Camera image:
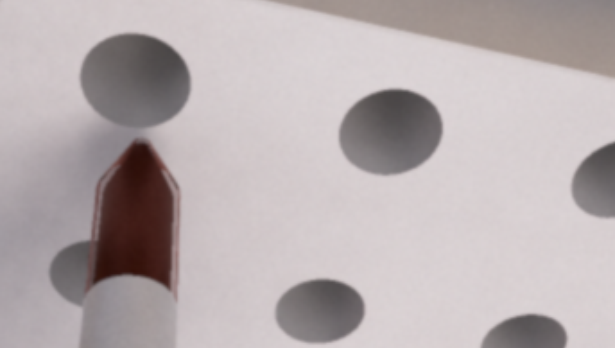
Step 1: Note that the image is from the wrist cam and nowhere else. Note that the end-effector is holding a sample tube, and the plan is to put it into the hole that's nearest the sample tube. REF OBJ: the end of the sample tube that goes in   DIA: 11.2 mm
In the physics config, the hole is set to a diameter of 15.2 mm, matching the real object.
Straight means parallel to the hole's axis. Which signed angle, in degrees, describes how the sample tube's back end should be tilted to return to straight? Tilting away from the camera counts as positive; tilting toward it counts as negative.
-4.4°
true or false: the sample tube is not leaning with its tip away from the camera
true
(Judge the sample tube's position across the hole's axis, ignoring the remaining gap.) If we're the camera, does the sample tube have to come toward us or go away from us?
toward us
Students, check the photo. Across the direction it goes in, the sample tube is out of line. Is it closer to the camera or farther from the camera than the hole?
Farther
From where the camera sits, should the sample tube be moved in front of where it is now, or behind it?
in front
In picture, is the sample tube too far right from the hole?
Yes
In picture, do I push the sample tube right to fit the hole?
No
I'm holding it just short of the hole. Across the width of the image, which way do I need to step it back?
To the left.
